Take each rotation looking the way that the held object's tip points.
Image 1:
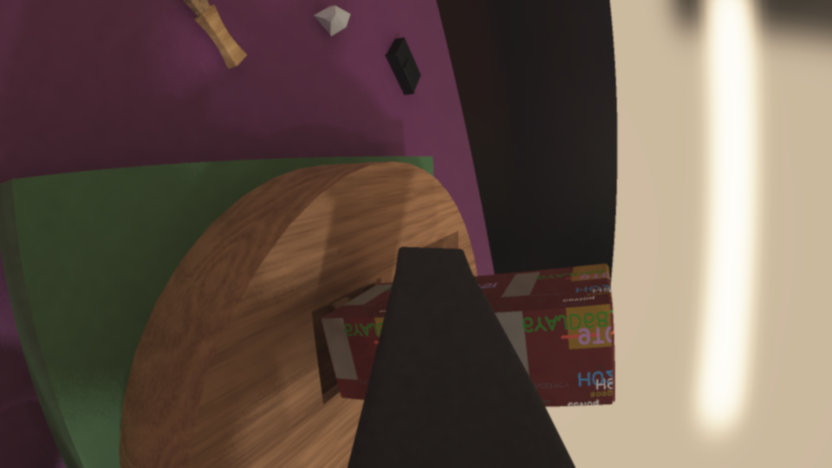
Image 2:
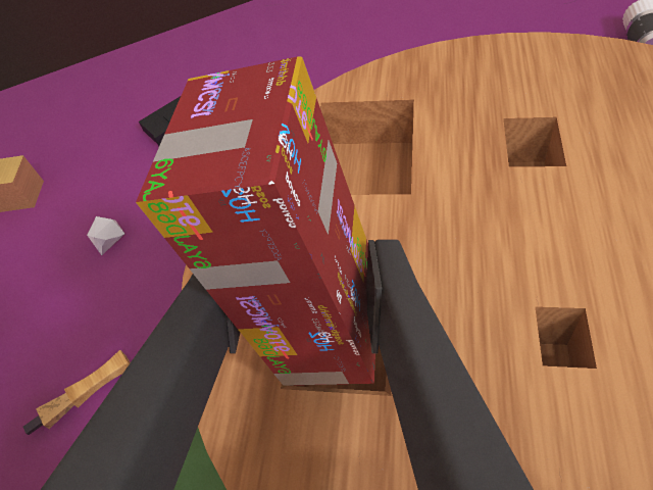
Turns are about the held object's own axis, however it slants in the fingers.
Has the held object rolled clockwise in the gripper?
yes
